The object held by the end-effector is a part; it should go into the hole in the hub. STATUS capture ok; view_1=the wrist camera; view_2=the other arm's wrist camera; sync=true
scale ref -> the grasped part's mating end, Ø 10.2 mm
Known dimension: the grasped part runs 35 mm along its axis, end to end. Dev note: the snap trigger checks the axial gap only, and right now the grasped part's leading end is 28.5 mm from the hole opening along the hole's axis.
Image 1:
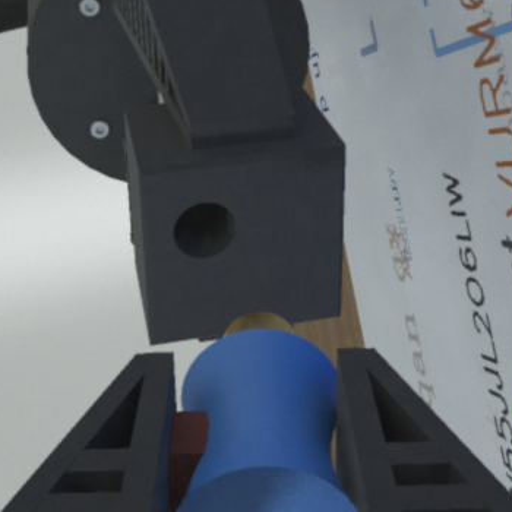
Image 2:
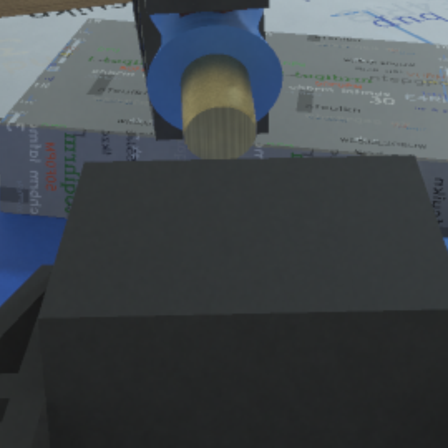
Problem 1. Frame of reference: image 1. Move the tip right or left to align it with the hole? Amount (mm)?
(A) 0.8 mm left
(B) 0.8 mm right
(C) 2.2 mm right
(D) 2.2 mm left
D
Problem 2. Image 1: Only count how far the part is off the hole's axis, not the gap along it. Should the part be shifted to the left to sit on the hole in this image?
Yes
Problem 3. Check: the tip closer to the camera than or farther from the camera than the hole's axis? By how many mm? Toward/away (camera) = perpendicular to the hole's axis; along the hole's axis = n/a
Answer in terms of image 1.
farther, 1.6 mm
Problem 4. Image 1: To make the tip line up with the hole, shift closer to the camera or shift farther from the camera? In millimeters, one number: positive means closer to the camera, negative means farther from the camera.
1.6
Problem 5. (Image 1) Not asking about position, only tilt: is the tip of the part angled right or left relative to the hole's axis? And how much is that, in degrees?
right, 11°
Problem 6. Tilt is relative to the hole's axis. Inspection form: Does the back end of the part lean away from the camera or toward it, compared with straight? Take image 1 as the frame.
The back end leans 8° toward the camera.
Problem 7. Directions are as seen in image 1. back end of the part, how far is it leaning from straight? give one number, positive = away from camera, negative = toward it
-8°
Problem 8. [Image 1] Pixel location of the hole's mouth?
(204, 230)
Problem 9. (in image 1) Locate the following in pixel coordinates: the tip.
(259, 342)
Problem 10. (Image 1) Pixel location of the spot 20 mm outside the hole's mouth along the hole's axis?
(229, 302)
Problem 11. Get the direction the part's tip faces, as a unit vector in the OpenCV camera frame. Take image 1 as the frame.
[-0.01, -0.29, 0.96]
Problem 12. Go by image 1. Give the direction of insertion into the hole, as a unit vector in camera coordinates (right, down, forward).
[-0.22, -0.35, 0.91]
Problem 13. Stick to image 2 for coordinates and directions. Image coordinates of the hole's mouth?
(206, 239)
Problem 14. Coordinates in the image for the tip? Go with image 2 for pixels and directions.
(220, 134)
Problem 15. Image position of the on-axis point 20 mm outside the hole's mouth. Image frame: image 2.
(211, 149)
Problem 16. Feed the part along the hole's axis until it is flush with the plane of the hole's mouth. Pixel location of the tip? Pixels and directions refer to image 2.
(215, 259)
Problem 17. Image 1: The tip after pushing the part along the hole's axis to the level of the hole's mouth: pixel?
(219, 233)
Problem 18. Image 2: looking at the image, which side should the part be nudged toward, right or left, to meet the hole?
left
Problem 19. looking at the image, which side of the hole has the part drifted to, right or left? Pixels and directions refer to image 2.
right
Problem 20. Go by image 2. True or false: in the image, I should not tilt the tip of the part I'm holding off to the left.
False
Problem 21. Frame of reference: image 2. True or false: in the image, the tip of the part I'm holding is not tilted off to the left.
True
